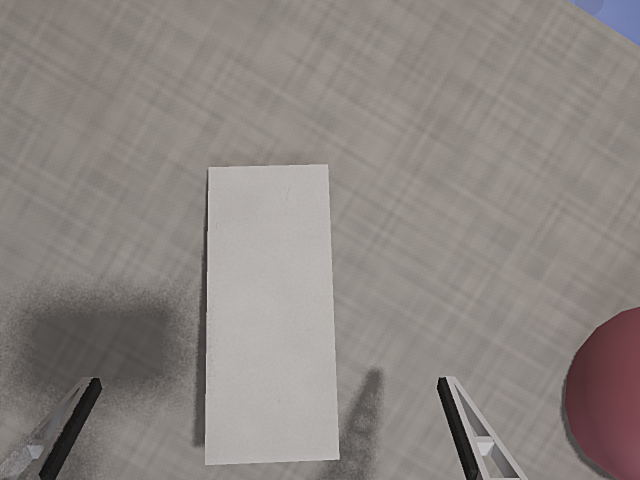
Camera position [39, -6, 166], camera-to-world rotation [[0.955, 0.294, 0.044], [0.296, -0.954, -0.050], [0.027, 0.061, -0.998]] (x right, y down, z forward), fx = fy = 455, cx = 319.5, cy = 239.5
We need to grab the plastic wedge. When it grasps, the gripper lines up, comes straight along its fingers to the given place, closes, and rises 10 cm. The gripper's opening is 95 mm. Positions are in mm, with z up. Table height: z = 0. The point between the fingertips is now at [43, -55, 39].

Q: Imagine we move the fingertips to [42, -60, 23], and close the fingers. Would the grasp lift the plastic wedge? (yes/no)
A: no
